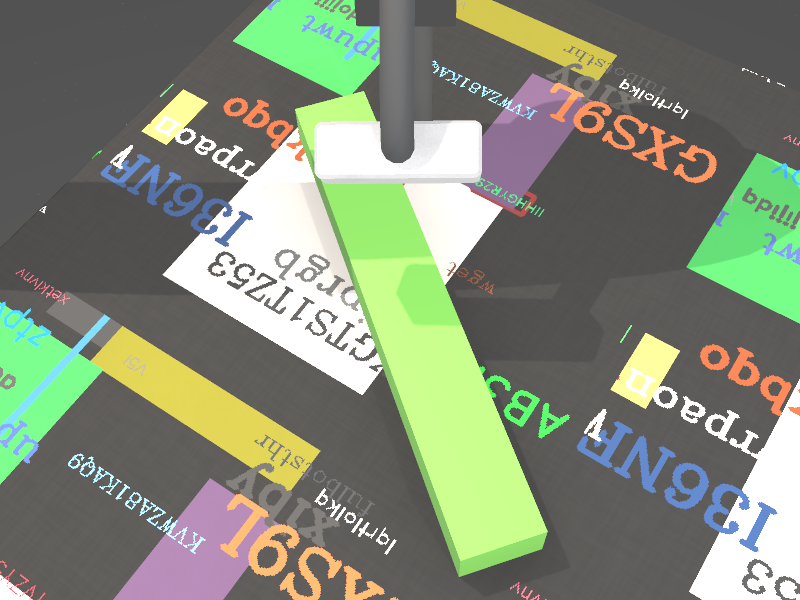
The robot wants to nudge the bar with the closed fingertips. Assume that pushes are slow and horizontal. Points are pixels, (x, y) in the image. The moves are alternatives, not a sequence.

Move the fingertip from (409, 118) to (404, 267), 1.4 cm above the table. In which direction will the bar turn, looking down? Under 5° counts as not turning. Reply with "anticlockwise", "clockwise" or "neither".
anticlockwise

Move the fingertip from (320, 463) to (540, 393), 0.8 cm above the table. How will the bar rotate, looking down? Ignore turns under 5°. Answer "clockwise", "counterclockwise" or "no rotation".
counterclockwise

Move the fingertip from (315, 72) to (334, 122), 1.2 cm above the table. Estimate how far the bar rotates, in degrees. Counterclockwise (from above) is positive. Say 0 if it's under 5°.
0

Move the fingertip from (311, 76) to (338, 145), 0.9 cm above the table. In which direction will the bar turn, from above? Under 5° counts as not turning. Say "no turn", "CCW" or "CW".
no turn
